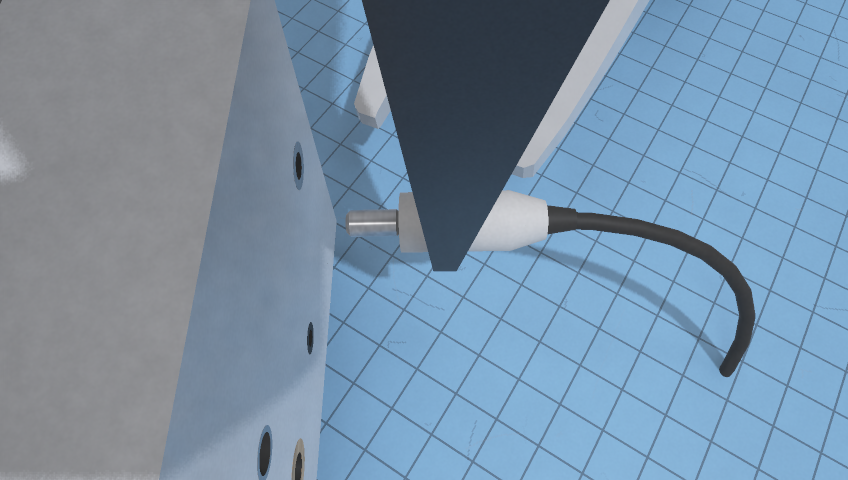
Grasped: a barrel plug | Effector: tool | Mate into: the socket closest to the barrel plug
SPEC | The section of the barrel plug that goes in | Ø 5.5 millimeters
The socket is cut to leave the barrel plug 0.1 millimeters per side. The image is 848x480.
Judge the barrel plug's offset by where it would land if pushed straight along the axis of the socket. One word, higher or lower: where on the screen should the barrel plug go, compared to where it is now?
higher

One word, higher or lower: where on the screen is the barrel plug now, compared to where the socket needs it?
lower
